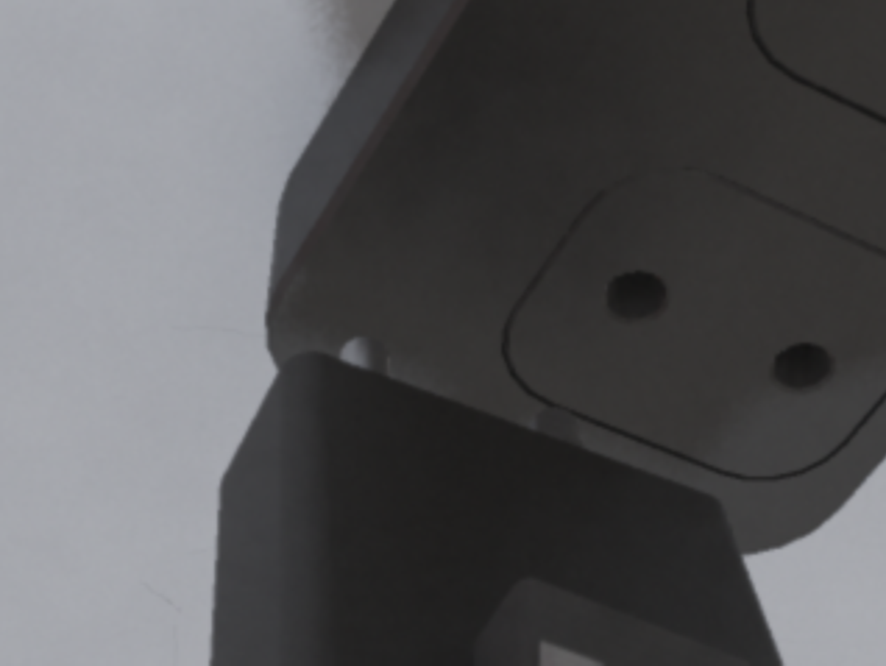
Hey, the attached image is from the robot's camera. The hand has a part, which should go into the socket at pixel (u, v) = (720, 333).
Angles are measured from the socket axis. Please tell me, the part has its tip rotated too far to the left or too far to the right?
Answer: Too far to the left.
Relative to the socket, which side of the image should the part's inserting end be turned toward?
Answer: Right
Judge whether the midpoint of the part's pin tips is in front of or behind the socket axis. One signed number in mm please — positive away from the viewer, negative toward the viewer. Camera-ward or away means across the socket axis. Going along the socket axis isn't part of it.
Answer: -4.5
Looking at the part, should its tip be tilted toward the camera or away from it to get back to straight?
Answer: toward
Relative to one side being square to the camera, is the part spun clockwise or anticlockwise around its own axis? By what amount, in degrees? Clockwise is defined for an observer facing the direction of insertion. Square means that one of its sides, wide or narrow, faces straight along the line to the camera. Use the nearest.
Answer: 35° clockwise
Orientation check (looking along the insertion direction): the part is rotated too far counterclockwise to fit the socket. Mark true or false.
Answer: True
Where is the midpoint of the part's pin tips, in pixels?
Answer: (459, 390)
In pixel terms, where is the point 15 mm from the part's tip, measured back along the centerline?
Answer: (477, 493)
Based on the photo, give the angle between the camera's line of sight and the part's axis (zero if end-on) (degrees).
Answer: 34
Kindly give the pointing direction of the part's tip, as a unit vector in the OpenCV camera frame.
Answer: [-0.13, -0.36, 0.93]
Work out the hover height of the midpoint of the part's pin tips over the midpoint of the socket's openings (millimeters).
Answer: 8.2
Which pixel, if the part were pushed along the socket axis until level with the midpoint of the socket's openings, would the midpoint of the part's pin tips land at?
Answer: (457, 330)
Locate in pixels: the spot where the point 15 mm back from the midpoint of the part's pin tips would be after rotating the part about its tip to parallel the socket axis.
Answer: (464, 515)
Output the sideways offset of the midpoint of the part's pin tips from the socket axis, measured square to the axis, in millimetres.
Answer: 25.0
